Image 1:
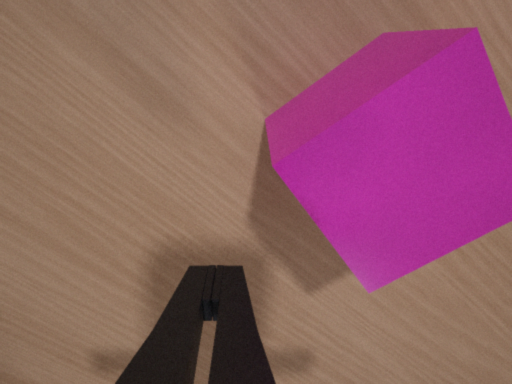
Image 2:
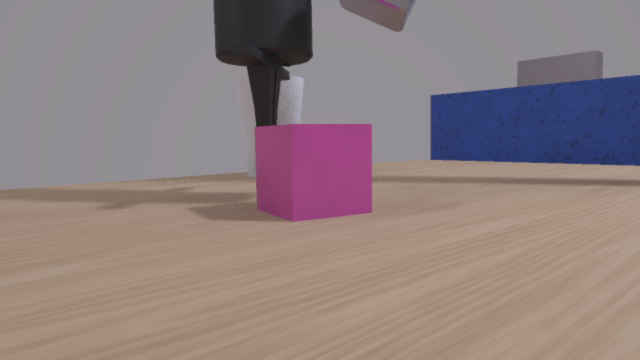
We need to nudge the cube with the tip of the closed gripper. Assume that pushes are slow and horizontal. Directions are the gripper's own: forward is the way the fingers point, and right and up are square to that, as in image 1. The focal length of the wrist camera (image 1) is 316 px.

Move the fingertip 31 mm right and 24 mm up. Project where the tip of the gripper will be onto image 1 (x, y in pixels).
(333, 203)

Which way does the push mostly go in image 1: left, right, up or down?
right

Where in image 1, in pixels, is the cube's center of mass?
(376, 153)

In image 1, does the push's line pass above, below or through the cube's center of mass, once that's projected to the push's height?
Through it

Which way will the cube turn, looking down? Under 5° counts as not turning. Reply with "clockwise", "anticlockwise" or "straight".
straight
